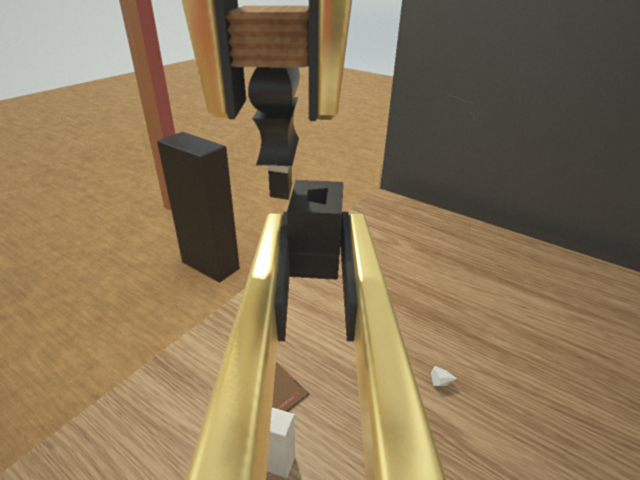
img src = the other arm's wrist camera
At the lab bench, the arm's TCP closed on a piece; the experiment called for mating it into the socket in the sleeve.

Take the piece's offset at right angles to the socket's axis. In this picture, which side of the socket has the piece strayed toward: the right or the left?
It has strayed toward the left.
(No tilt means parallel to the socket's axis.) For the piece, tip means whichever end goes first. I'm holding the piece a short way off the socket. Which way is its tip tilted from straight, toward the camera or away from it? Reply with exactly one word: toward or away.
toward
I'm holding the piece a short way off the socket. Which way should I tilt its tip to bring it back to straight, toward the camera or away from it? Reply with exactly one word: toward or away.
away
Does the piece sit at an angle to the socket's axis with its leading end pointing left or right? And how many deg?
0 degrees
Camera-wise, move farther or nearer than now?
Nearer
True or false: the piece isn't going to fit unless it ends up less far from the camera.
True
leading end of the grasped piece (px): (281, 192)
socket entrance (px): (316, 195)
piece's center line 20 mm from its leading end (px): (277, 124)
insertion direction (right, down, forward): [-0.01, 0.82, 0.58]
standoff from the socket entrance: 0.3 mm
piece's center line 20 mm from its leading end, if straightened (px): (277, 125)
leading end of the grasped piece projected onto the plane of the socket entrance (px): (281, 193)
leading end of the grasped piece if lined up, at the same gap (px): (316, 194)
